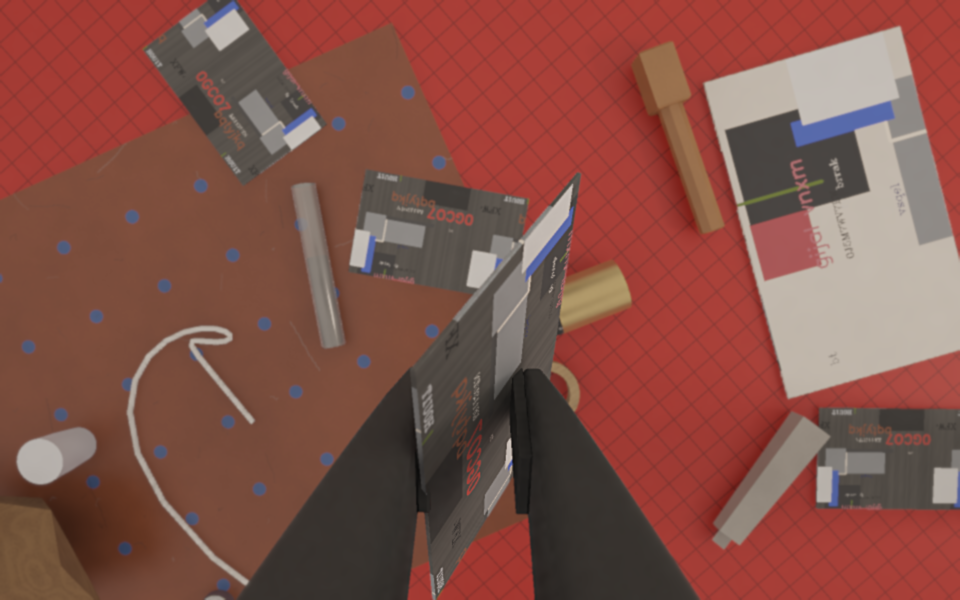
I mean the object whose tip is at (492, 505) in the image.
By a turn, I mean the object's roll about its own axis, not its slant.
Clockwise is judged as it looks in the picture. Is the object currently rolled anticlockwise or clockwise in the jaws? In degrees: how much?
Clockwise, 30°
